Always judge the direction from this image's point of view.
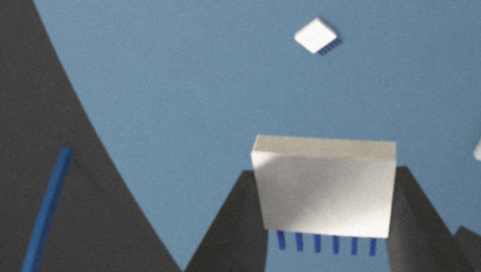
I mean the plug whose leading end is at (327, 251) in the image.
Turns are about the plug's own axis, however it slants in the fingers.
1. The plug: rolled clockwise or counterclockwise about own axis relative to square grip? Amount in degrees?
6.9° clockwise
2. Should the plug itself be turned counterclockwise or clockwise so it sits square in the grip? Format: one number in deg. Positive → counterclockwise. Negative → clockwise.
6.9
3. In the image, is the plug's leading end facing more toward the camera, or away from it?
away
